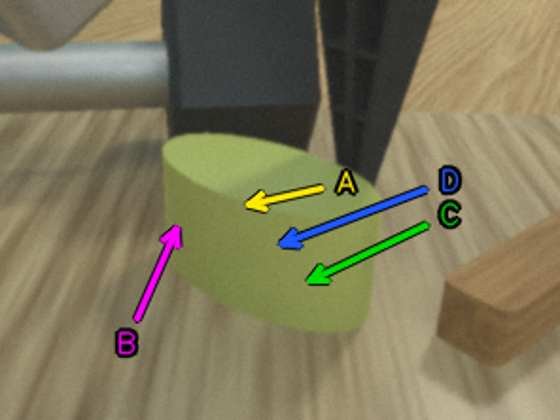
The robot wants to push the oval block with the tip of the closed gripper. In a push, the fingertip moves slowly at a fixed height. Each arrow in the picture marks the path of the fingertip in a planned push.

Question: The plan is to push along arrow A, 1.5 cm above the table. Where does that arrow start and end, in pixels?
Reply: From [321, 188] to [248, 204]

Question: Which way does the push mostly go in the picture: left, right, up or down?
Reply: left

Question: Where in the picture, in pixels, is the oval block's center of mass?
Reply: [263, 226]

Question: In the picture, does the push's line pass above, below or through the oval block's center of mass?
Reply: Above it

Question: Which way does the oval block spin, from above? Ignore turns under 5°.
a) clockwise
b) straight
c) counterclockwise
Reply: c
